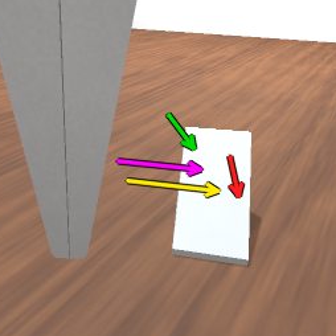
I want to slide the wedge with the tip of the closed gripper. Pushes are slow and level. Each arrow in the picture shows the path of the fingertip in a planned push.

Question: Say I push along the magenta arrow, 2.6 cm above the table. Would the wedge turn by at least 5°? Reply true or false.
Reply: false
